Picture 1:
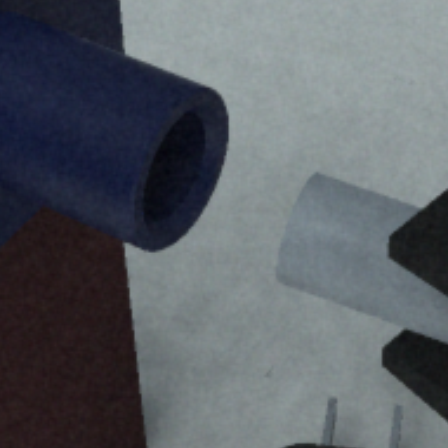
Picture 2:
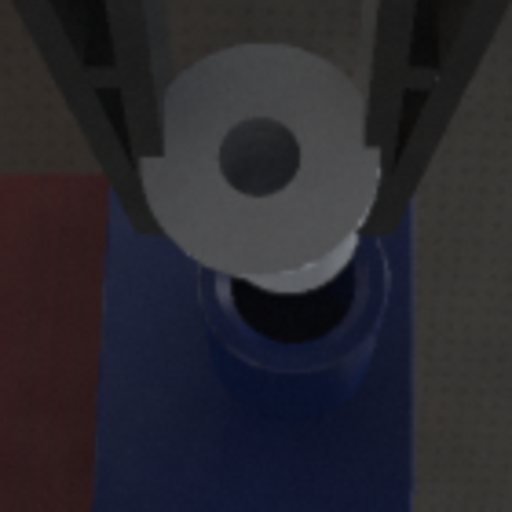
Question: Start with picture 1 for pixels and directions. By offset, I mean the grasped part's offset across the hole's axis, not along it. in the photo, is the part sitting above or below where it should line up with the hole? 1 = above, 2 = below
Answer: 2
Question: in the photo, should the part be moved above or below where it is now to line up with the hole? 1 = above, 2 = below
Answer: 1
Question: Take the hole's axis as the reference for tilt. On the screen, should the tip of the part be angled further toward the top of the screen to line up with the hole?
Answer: Yes
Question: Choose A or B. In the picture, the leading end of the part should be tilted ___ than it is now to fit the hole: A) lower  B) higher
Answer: B
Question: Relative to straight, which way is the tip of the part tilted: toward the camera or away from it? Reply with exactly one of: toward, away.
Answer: toward
